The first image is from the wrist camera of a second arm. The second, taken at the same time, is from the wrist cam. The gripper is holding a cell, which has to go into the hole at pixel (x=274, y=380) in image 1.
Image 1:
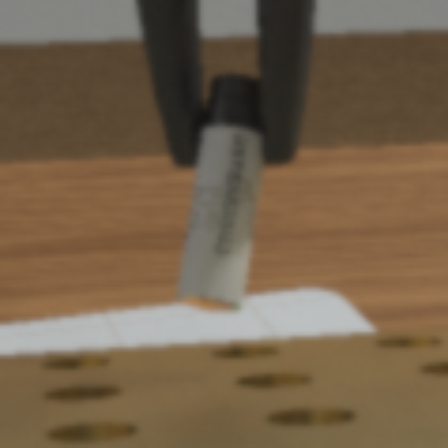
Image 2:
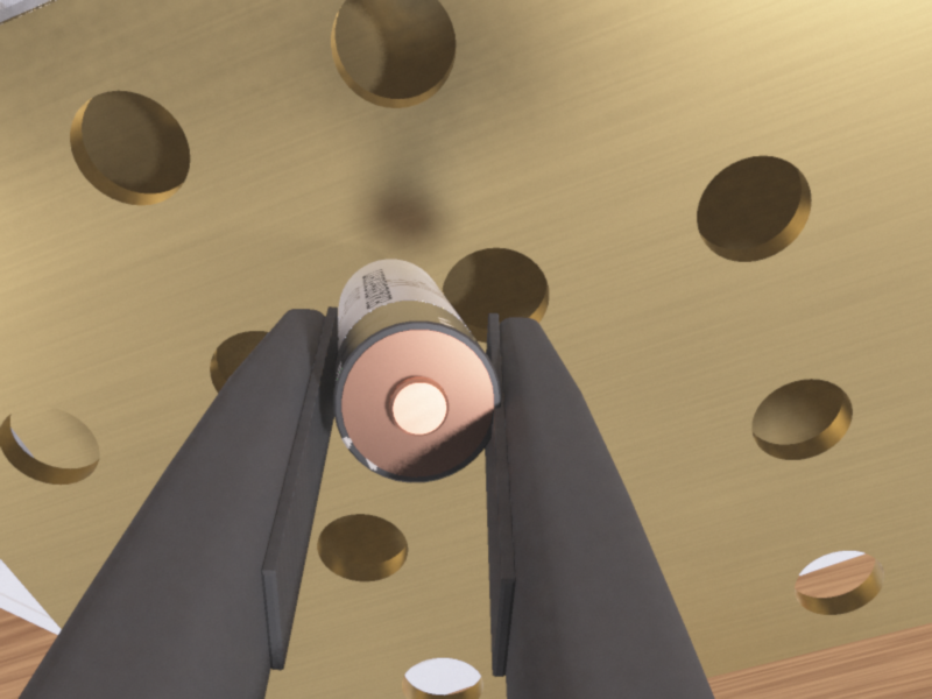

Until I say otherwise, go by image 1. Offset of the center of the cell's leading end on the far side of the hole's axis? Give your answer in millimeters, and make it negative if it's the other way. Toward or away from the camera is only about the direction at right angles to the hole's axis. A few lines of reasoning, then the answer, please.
Image 1: leading end at x=208, y=305, hole at x=274, y=380
Image 2: leading end at x=390, y=310, hole at x=495, y=297
Let g be the gap along the axis, d the offset away from image 1's camera, and s the offset to the right in image 1
s ≈ -13.4 mm
In image 1 it looks 16.8 mm out along the axis: 0.98 g + 0.18 d = 16.8
In image 2 it looks 0.8 mm out along the axis: 0.46 g - 0.88 d - 0.12 s = 0.8
Solving: g = 15.5 mm, d = 9.0 mm
Answer: 9.0

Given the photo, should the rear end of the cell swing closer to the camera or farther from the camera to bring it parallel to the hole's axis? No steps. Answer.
closer

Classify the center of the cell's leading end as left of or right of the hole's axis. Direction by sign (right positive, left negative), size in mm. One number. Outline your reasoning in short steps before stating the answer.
Leading end at x=208, y=305, hole at x=274, y=380
Gap along the axis ≈ 15.5 mm
Pushed straight in, it lands at x=212, y=375
Its miss has a component of 61.6 px left
Scale that way ≈ 4.61 px/mm
Offset = 61.6 / 4.61 = 13.4 mm
Answer: -13.4

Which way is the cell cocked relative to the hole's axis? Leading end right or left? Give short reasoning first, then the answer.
Leading end at x=208, y=305
50 mm back along its center line: x=242, y=84
If it were straight, that would be at x=197, y=68
The difference has a component of 44.2 px right
At about 4.67 px/mm, that's 44.2 / 4.67 = 9.5 mm
Its rear end leans asin(9.5 / 50) = 11° that way, so its leading end points left
Answer: left

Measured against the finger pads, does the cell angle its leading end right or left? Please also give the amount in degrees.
left, 6°

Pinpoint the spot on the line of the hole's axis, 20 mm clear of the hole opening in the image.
x=270, y=287

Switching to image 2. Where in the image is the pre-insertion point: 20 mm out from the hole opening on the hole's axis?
x=500, y=364

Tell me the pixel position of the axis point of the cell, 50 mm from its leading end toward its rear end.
x=418, y=404

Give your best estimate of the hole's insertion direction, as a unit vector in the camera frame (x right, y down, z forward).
[-0.01, -0.51, 0.86]

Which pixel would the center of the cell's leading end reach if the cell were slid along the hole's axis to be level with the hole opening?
x=397, y=262
